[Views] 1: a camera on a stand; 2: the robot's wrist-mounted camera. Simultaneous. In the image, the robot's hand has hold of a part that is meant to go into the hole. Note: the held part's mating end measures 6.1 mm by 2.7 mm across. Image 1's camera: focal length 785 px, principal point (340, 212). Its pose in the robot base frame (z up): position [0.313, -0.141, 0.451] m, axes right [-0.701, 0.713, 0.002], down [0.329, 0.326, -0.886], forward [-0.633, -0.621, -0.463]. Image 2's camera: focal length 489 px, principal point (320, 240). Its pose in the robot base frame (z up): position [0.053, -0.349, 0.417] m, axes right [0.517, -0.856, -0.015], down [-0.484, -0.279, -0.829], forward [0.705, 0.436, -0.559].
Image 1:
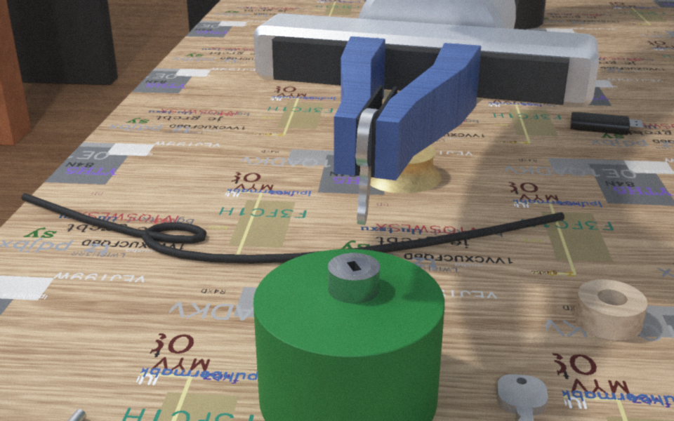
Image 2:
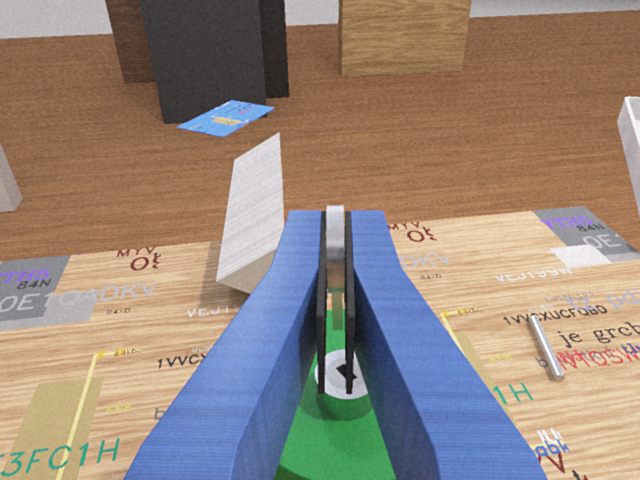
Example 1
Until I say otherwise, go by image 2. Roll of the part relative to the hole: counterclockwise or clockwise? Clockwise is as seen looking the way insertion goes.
clockwise
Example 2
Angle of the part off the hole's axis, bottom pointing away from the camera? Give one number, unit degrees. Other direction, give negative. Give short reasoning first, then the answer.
If it were straight, the part would be seen about 46° from end-on
It's seen about 36° from end-on
Its back end leans 46 - 36 = 10° toward the camera, so its bottom points away from the camera
So: +10
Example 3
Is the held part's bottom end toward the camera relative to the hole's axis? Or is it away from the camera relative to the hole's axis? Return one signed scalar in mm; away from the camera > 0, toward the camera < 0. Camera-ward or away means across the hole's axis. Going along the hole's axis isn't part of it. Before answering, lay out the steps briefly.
Image 2: bottom at (338, 327), hole at (346, 372)
Image 1: bottom at (361, 223), hole at (354, 266)
Let g be the gap along the axis, d the offset away from image 2's camera, and s the offset to the right in image 2
s ≈ -2.5 mm
In image 2 it looks 11.8 mm out along the axis: 0.65 g + 0.76 d + 0.01 s = 11.8
In image 1 it looks 14.5 mm out along the axis: 0.85 g - 0.5 d + 0.13 s = 14.5
Solving: g = 17.7 mm, d = 0.4 mm
So: +0.4
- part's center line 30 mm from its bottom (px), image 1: (368, 138)
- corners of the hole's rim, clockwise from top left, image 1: (346, 262), (354, 260), (361, 269), (353, 271)
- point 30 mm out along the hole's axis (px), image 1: (354, 190)
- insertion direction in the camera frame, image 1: [0.00, 0.89, 0.46]
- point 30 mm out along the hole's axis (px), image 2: (348, 294)
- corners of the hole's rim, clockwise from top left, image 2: (335, 368), (344, 363), (357, 377), (348, 382)
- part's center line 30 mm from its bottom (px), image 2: (335, 250)
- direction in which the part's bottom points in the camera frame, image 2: [0.04, 0.72, 0.69]
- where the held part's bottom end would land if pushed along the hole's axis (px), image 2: (337, 371)
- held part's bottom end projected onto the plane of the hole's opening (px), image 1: (360, 267)
